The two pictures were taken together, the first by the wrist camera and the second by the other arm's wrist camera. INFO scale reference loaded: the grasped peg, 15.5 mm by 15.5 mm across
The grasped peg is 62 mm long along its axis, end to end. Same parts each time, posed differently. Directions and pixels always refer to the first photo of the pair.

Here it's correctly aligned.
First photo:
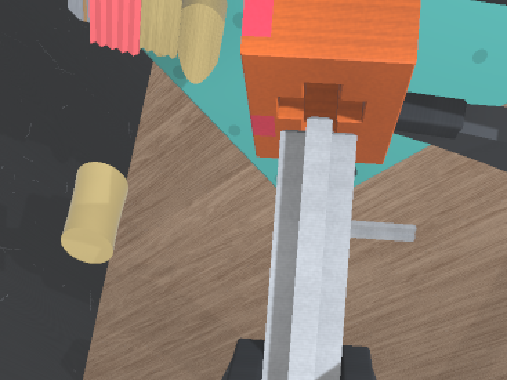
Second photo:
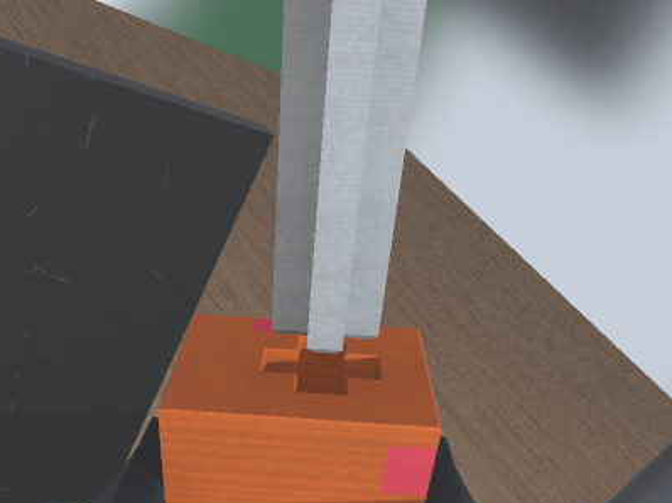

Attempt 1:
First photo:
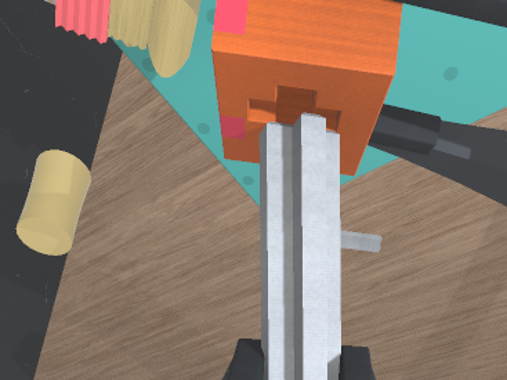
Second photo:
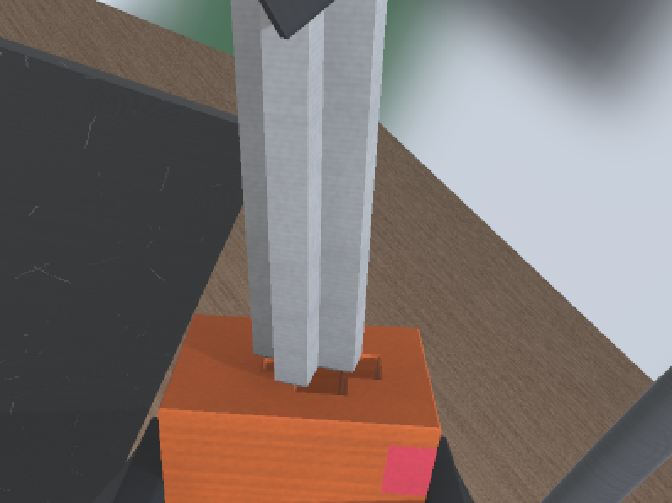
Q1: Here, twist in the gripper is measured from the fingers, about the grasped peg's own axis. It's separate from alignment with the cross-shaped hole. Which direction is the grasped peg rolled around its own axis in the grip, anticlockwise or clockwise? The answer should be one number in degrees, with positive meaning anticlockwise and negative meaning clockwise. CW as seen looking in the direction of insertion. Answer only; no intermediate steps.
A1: -20
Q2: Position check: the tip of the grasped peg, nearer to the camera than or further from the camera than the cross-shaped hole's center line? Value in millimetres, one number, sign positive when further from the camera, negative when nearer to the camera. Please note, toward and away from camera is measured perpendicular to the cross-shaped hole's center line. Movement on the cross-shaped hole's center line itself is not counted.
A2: 2.3

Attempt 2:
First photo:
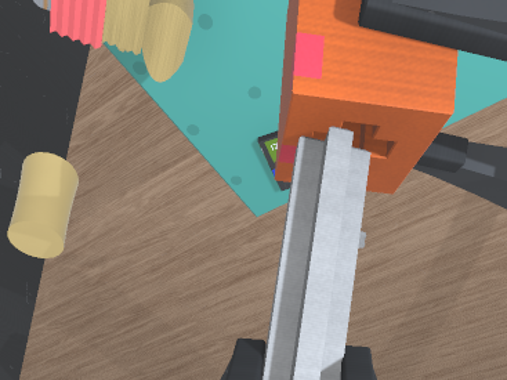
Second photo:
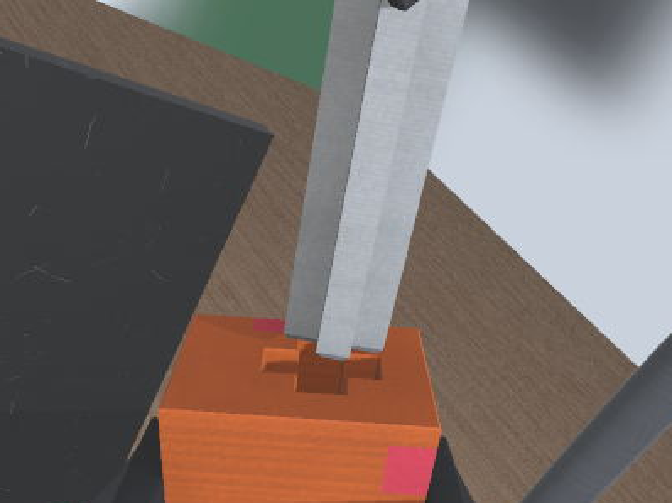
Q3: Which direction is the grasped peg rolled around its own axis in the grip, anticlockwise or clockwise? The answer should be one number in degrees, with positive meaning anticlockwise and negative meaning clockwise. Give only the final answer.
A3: -9
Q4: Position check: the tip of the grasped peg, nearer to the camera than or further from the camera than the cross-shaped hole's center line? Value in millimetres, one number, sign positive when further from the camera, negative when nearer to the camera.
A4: -2.2

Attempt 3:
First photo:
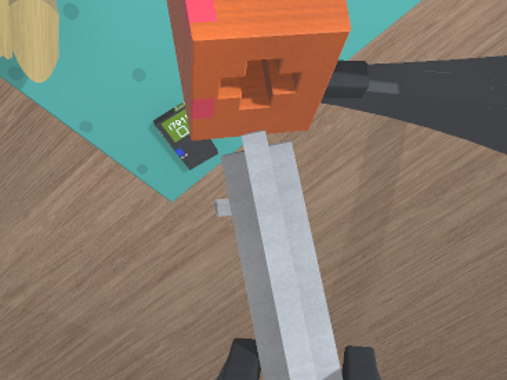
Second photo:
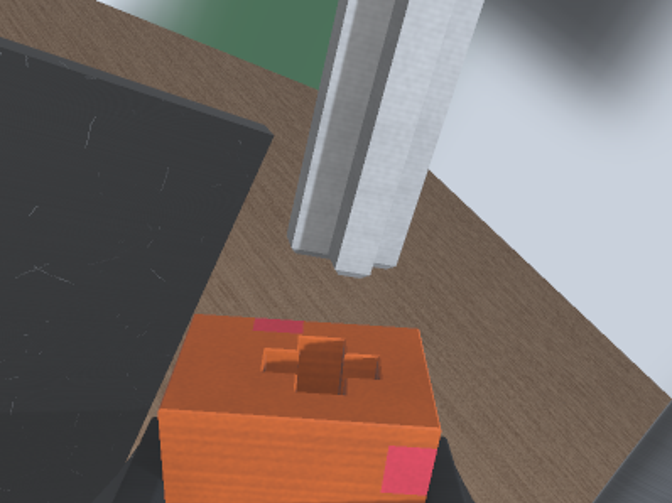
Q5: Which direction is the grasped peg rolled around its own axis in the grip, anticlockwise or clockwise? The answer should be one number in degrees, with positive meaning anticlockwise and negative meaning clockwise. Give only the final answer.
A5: 2
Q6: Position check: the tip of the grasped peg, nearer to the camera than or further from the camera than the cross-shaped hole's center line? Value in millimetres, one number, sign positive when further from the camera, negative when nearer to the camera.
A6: -2.0

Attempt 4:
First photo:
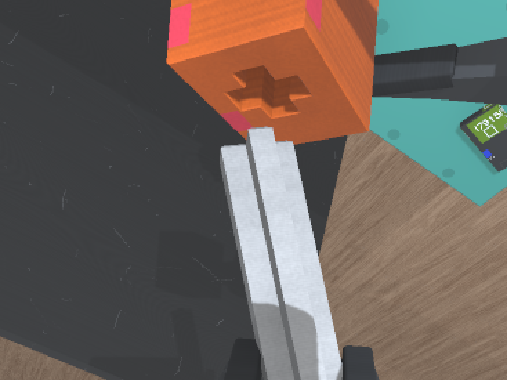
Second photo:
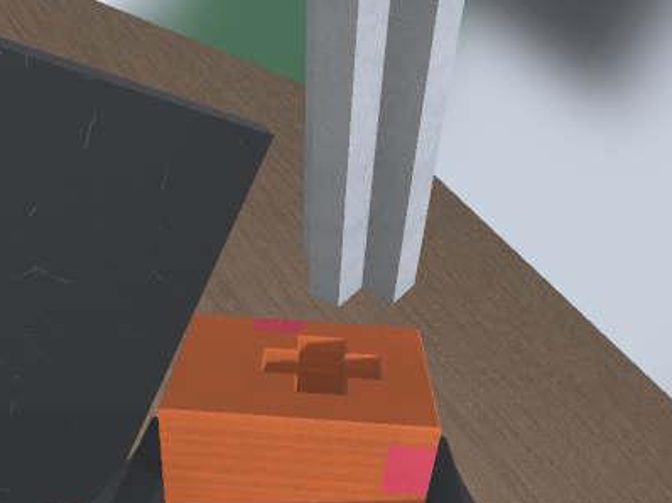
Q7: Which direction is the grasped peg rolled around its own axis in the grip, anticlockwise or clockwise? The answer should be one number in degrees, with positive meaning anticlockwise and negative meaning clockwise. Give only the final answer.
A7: -11
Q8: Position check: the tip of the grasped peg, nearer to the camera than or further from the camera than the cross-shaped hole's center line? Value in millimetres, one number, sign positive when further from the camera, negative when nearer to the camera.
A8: -3.4

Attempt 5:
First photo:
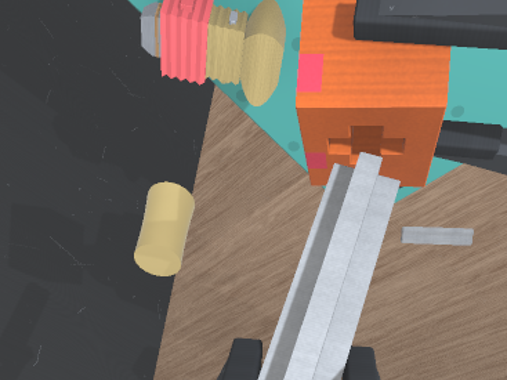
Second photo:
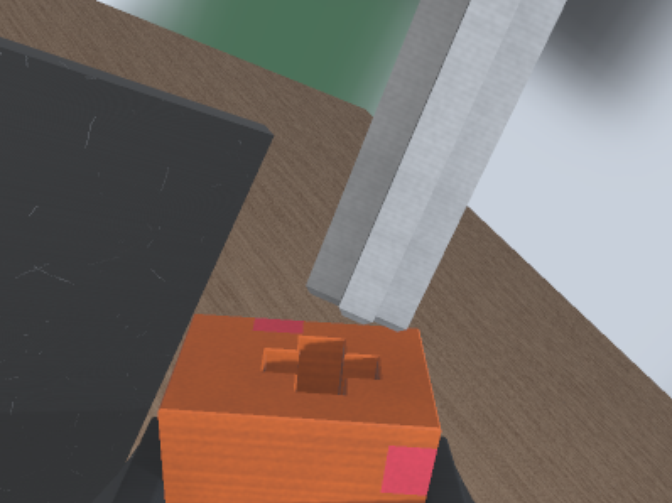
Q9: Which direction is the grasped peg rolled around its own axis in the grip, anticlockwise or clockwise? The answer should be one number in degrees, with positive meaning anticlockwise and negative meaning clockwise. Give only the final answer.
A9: -2
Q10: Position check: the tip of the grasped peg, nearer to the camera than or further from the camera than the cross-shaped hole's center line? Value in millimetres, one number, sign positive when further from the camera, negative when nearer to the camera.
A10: -4.0
